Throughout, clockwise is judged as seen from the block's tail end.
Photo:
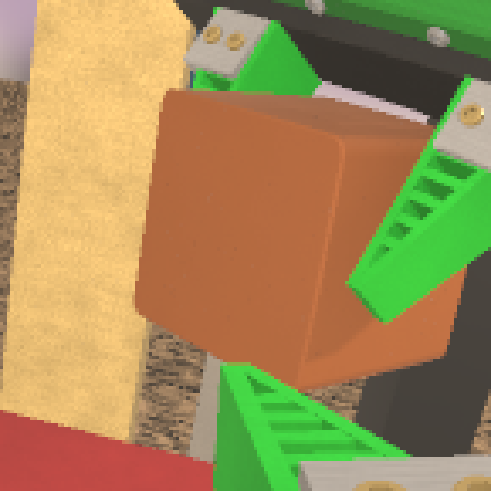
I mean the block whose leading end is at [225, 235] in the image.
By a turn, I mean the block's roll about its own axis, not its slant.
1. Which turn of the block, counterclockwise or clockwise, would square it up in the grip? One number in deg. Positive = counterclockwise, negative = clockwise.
3
